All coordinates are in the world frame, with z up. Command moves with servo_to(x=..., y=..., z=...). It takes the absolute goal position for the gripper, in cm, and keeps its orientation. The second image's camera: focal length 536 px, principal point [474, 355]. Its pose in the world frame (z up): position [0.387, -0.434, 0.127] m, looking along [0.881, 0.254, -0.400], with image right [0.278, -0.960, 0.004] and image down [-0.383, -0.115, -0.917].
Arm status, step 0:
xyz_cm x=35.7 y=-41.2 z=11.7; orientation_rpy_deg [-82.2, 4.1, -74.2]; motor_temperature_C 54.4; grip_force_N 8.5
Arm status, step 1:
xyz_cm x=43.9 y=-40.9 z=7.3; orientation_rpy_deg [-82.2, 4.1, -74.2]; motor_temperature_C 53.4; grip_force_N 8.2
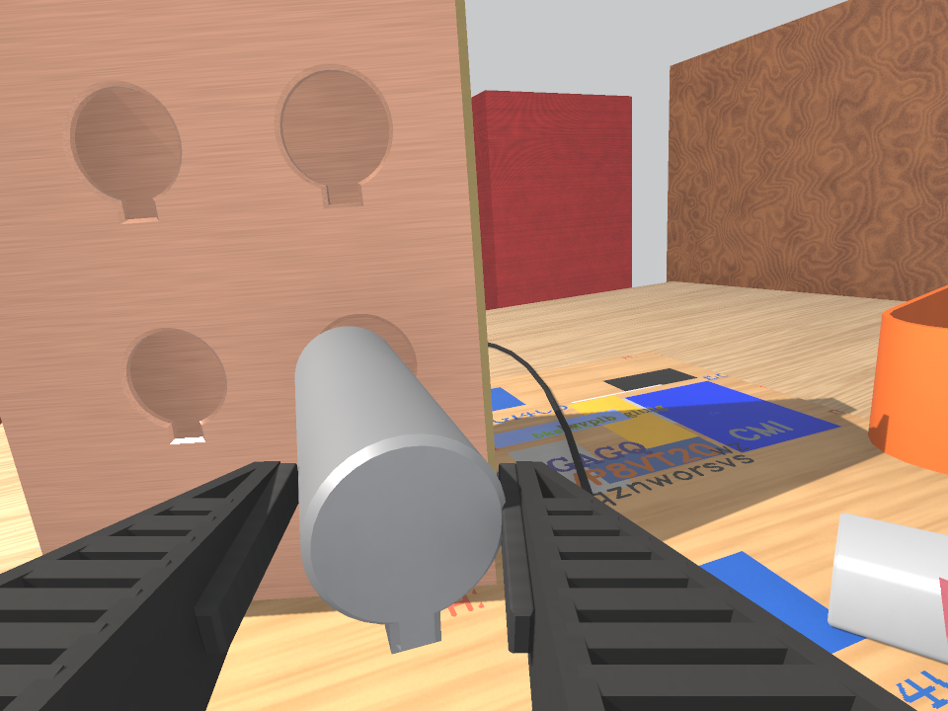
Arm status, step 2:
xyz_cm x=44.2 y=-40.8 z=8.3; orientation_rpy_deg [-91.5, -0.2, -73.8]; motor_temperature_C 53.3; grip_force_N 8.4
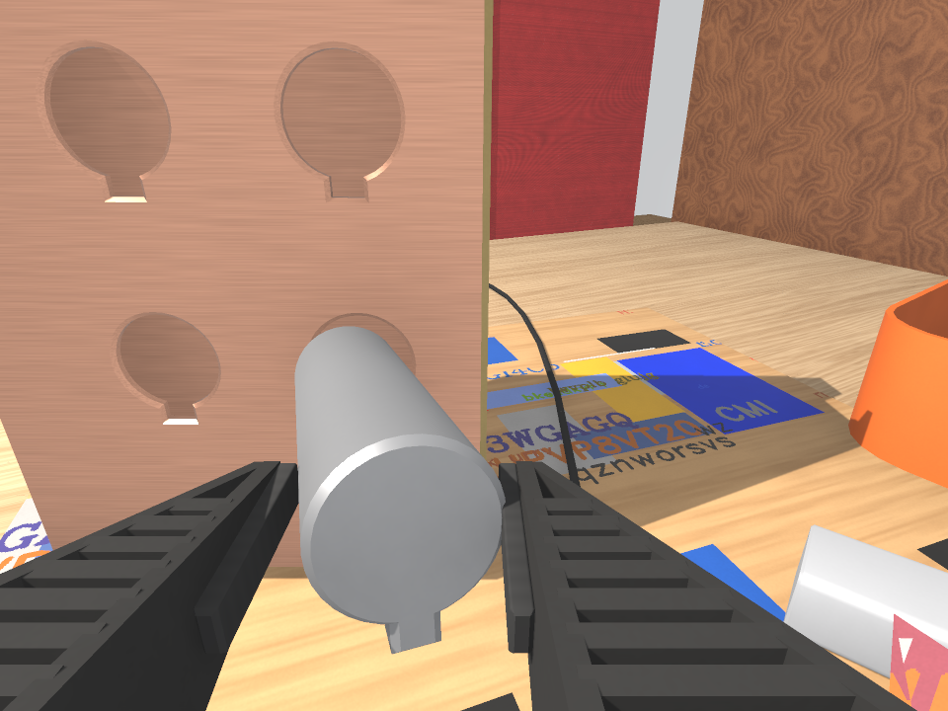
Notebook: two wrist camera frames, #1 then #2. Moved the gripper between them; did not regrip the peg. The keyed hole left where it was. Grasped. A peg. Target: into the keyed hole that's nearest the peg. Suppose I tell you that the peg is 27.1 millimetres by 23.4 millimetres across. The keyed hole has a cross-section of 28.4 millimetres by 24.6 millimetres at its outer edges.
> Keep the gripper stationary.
servo_to(x=44.2, y=-40.8, z=8.3)
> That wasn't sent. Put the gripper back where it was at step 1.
servo_to(x=43.9, y=-40.9, z=7.3)
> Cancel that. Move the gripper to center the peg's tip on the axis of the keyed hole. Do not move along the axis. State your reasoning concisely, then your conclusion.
Now at x=44.2 y=-40.8 z=8.3
Move by x=0.0 y=-0.1 z=-0.1
x: 44.2 + 0.0 = 44.2
y: -40.8 - 0.1 = -40.9
z: 8.3 - 0.1 = 8.2
So: servo_to(x=44.2, y=-40.9, z=8.2)
